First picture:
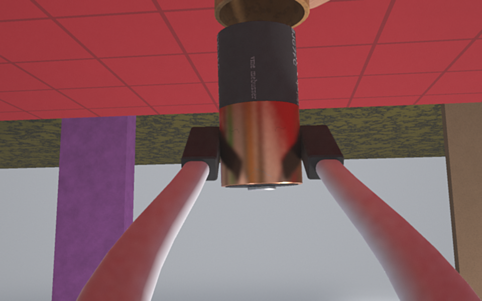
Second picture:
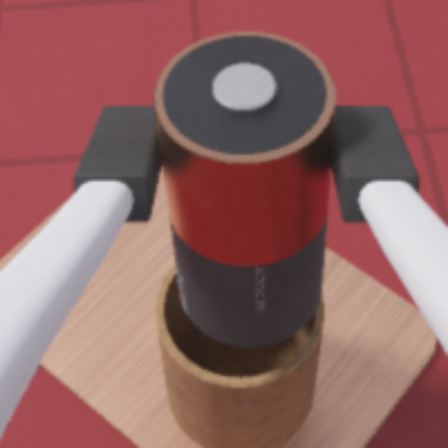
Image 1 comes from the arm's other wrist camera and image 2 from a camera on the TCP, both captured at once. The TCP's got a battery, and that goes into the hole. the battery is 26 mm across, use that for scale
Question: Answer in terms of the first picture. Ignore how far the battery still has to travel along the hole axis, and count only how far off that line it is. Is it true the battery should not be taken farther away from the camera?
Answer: Yes

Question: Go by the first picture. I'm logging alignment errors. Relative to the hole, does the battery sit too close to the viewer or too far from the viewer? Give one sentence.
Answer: It sits too far from the viewer.

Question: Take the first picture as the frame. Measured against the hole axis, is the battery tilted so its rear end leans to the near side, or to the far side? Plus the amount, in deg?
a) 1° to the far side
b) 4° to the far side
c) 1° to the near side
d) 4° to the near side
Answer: b

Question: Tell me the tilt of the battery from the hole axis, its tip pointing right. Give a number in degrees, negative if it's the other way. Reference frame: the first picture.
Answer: -1

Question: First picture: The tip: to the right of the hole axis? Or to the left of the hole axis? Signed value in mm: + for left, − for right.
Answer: 2.0

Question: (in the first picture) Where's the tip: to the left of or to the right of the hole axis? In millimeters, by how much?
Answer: 2.0 mm left

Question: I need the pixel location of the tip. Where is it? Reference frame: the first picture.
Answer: (256, 35)

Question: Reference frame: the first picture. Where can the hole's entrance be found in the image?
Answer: (261, 15)

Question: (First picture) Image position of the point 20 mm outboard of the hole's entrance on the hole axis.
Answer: (262, 72)

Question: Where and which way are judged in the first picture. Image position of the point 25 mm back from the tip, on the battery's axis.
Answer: (258, 109)

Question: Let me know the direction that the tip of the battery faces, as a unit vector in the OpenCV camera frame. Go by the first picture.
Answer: [-0.03, -0.99, 0.11]

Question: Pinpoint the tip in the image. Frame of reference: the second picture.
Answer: (250, 284)

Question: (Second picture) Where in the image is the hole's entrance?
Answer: (240, 306)

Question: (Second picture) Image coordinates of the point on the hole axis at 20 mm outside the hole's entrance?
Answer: (239, 249)

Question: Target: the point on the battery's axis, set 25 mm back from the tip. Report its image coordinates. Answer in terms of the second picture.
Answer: (248, 199)

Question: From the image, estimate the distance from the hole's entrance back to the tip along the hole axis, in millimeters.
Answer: 6.5

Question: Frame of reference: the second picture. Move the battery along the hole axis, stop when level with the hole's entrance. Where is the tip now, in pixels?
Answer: (250, 301)

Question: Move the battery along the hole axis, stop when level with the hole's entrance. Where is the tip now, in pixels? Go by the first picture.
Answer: (255, 16)

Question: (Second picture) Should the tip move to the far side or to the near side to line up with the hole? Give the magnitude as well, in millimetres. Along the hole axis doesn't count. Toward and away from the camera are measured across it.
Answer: 0.9 mm to the near side

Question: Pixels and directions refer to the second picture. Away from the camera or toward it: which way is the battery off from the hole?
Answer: away

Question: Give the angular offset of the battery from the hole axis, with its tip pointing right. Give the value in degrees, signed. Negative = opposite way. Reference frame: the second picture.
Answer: 1
